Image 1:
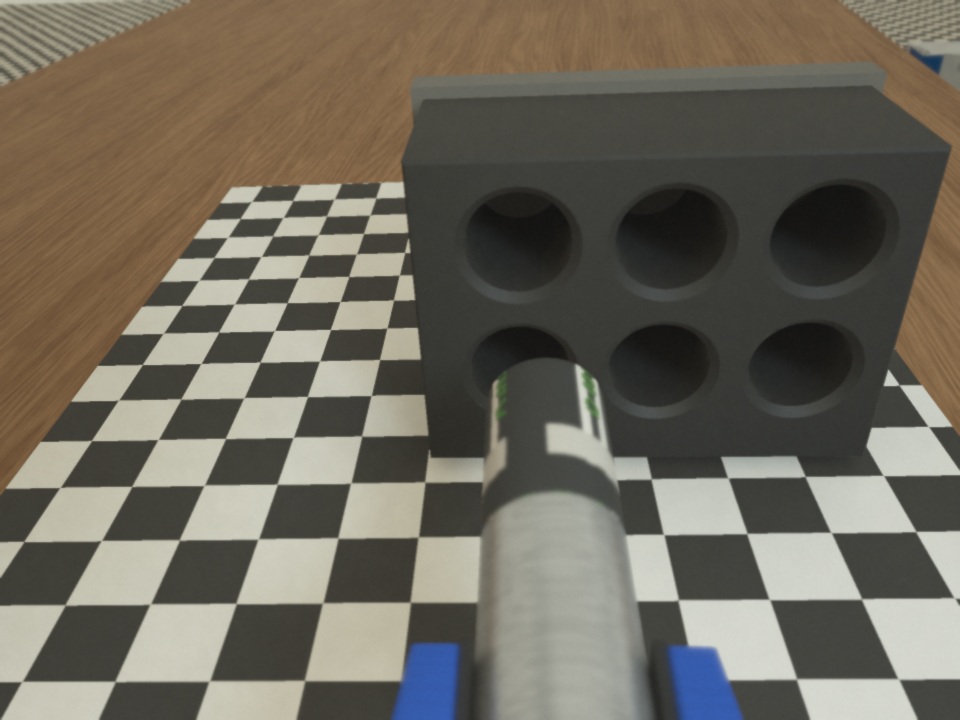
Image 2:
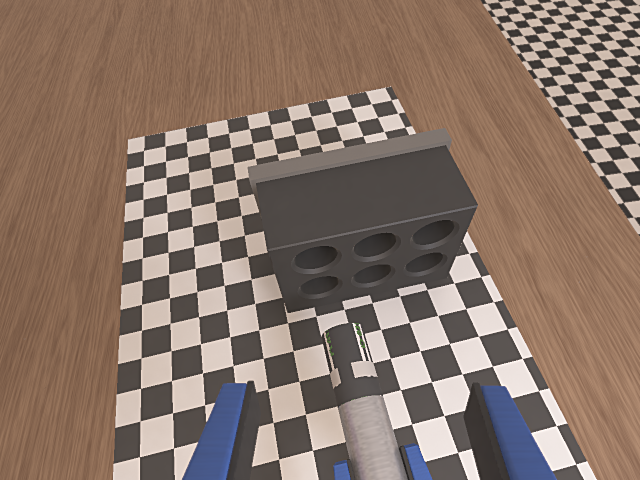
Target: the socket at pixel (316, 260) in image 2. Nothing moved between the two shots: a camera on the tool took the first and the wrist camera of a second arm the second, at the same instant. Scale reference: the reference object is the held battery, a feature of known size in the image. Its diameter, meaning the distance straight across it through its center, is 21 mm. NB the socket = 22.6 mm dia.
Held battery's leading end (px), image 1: (544, 405)
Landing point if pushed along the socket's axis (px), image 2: (327, 272)
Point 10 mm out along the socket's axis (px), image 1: (517, 270)
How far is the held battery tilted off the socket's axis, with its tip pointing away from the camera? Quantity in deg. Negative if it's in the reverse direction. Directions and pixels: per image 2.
1
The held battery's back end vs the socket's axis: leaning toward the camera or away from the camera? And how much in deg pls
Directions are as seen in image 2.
1° toward
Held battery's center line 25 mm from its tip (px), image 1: (550, 501)
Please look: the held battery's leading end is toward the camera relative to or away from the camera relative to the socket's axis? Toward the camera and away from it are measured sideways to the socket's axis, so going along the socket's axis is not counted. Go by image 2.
Away
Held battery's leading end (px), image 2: (341, 331)
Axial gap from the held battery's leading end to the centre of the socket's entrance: 0.0339 m
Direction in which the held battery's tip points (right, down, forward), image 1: [0.03, -0.54, 0.84]
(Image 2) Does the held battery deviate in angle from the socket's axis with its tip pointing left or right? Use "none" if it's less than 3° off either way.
none
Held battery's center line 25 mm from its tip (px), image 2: (355, 382)
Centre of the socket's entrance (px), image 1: (517, 247)
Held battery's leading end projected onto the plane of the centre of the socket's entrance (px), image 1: (541, 311)
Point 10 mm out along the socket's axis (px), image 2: (320, 277)
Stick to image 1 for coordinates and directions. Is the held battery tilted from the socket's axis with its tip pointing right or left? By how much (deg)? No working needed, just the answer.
1° left
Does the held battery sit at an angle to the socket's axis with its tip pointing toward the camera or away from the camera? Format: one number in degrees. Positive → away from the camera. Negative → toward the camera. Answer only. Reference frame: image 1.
1
